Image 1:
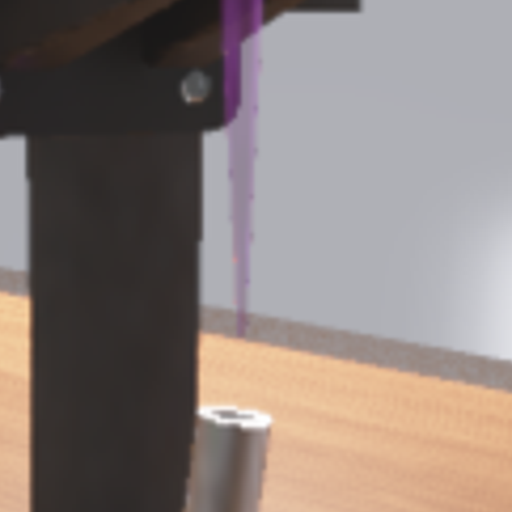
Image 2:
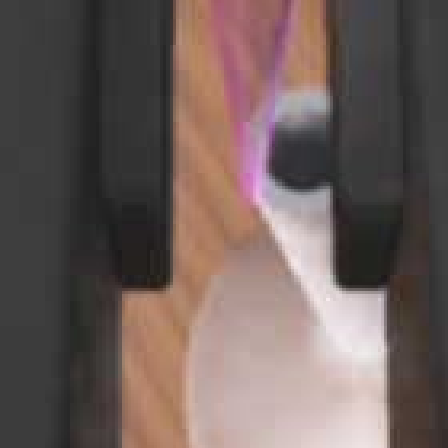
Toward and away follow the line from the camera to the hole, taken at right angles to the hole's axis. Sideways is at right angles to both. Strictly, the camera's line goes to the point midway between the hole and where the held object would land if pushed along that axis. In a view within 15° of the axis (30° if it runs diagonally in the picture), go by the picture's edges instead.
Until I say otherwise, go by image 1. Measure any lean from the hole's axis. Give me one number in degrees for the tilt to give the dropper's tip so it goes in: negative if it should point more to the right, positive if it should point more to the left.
+7.5°
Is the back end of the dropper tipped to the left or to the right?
left
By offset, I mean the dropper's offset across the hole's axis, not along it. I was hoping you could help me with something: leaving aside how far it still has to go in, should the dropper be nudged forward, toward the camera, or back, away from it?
forward
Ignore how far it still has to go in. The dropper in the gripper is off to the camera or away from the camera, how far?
Away from the camera, 6.3 mm.
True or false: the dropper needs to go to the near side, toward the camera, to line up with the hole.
True
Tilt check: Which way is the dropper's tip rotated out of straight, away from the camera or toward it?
The tip is rotated 4.7° away from the camera.
